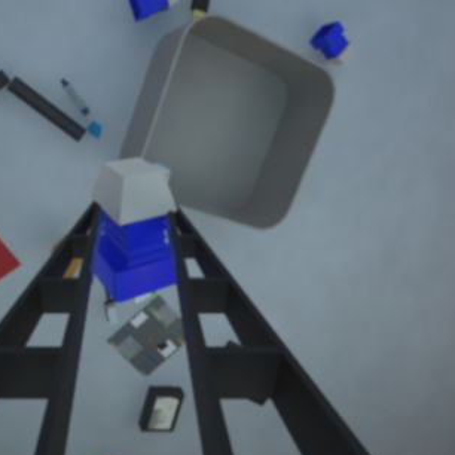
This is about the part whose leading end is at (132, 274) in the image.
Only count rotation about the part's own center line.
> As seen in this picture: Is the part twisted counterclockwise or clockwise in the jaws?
Counterclockwise
